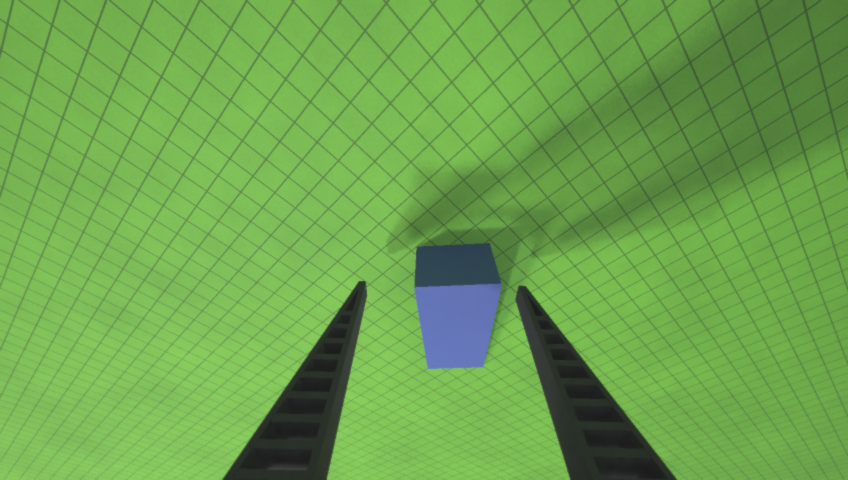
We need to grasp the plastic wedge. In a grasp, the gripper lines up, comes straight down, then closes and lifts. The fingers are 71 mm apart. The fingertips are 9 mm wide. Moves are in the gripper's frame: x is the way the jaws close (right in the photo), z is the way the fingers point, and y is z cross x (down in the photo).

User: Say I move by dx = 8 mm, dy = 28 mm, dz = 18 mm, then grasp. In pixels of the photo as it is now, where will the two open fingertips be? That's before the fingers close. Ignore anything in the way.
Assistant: (389, 303) and (513, 307)

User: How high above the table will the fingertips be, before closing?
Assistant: 5 mm

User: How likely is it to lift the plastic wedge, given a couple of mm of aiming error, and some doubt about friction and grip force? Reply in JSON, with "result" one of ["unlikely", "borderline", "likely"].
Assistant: {"result": "likely"}
